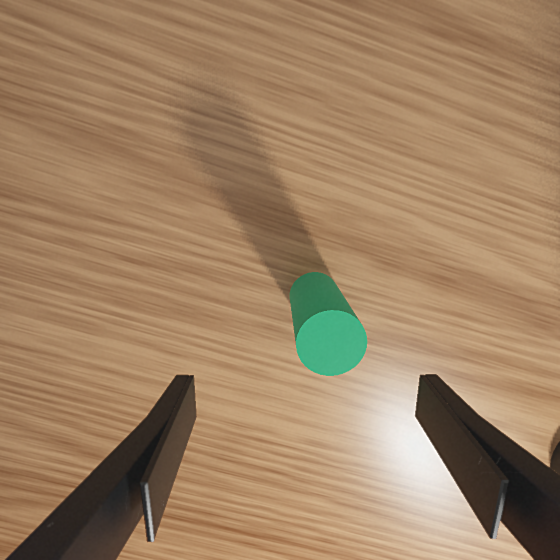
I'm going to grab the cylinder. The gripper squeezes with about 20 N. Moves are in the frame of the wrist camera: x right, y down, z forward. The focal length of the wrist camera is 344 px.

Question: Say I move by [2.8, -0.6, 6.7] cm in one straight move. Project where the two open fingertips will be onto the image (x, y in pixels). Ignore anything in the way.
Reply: [283, 340] and [418, 340]

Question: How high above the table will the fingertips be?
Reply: 7.5 cm

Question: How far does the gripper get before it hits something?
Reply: All the way

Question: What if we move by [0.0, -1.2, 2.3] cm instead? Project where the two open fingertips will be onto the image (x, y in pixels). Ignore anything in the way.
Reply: [210, 342] and [392, 342]

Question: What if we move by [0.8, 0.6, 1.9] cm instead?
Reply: [230, 394] and [416, 394]
